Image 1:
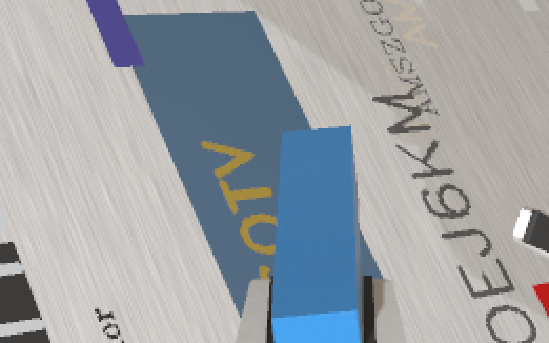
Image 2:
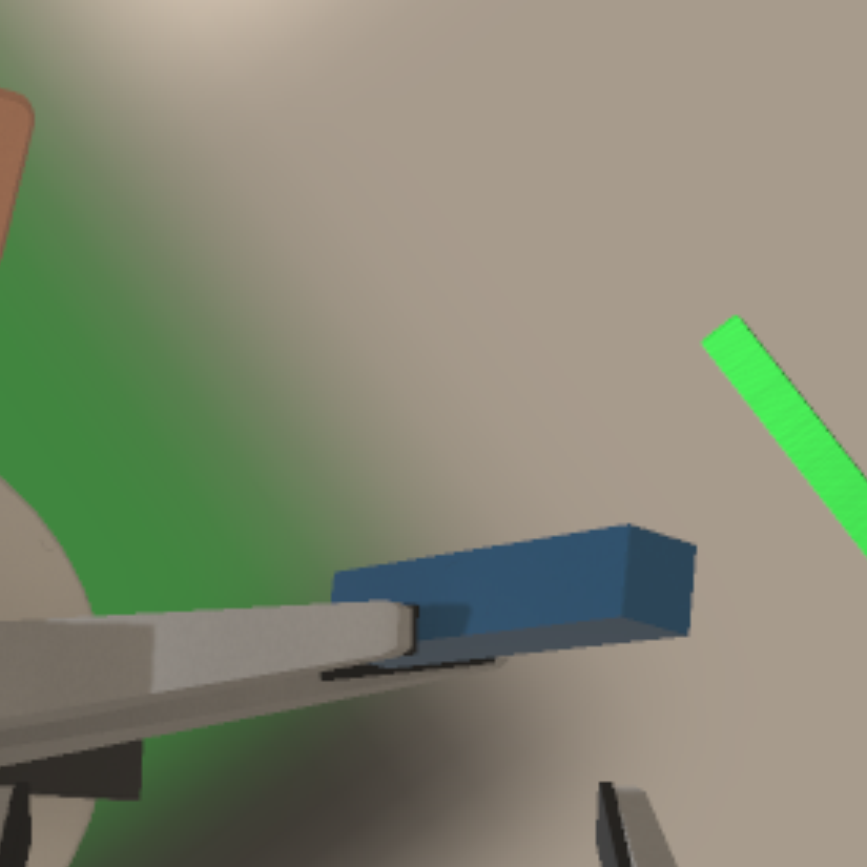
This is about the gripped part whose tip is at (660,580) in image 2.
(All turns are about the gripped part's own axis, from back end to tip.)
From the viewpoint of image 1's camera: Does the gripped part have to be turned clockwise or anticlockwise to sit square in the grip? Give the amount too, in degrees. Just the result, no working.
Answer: Clockwise, 6°
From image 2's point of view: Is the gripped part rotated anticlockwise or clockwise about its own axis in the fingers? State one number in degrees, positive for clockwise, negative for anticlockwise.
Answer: 6
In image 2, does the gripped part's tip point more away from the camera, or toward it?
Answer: Toward
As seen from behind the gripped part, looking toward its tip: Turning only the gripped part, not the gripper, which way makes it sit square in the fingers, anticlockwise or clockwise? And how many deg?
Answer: Clockwise, 6°
